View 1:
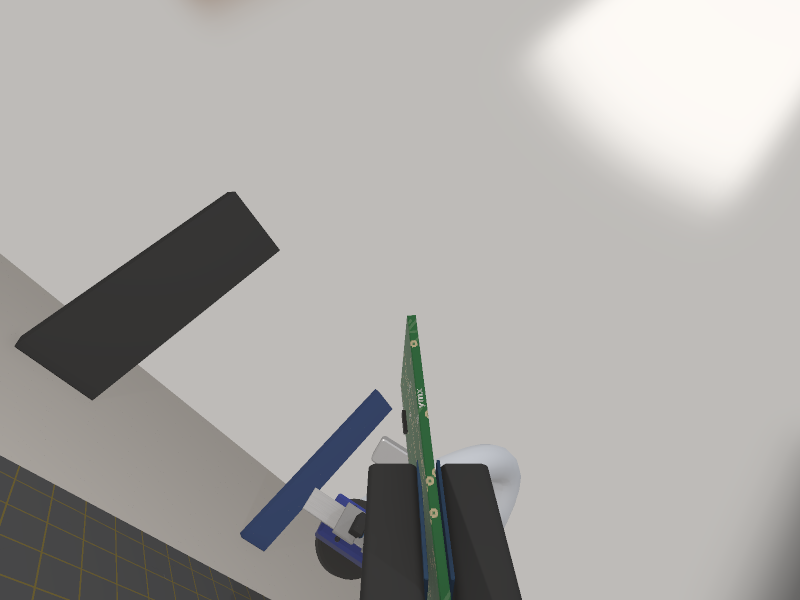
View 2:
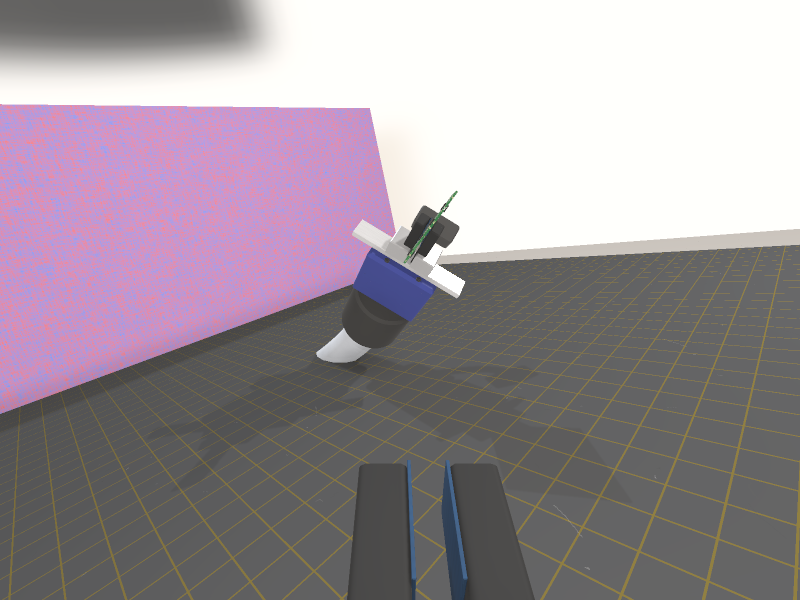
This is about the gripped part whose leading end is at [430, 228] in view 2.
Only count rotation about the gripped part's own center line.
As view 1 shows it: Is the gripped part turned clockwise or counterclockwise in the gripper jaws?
counterclockwise

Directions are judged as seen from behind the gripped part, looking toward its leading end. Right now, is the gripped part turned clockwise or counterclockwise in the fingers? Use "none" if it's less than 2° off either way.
counterclockwise
